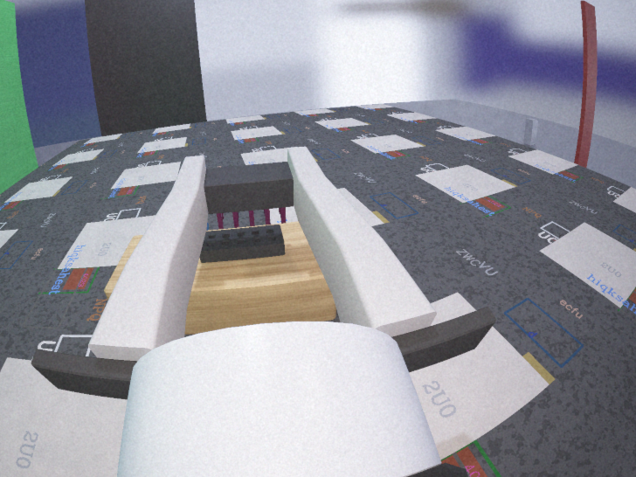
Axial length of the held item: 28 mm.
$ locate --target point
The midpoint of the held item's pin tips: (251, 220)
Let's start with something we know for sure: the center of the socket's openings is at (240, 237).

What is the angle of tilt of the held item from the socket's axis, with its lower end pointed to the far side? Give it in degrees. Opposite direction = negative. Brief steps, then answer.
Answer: If it were straight, the held item would be seen about 62° from end-on
It's seen about 52° from end-on
Its rear end leans 62 - 52 = 10° to the near side, so its lower end points to the far side
Answer: +10
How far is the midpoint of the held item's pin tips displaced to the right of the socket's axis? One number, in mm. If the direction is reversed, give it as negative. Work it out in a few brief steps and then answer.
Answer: Lower end at (251, 220), socket at (240, 237)
Gap along the axis ≈ 9.7 mm
Pushed straight in, it lands at (253, 236)
Its miss has a component of 12.9 px right
Scale that way ≈ 1.87 px/mm
Offset = 12.9 / 1.87 = 6.9 mm
Answer: +6.9
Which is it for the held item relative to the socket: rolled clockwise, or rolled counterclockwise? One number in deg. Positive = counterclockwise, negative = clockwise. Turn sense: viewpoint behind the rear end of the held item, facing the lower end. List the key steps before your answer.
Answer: Across its lower end, its midline runs from (219, 222) to (284, 217)
Matched to the socket, that would run from (219, 222) to (284, 217)
So it's rolled about 0°
Answer: 0
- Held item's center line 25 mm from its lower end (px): (248, 179)
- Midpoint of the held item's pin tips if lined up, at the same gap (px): (238, 221)
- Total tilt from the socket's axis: 11°
